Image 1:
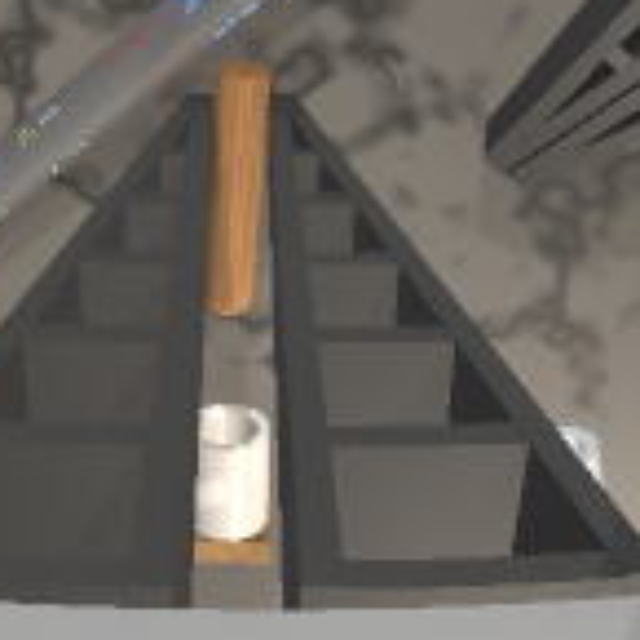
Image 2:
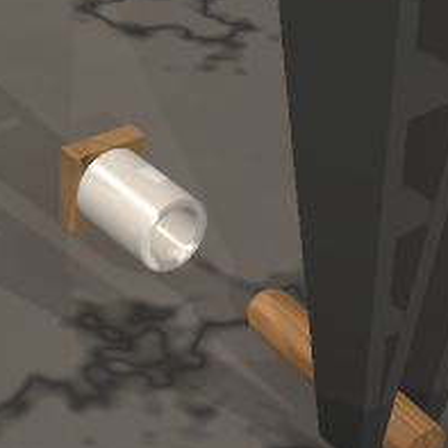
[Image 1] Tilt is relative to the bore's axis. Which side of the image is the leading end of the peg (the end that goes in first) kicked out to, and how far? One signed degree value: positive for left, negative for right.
3.3°

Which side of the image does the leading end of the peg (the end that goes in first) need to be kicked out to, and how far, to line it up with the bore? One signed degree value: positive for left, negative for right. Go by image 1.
-3.3°
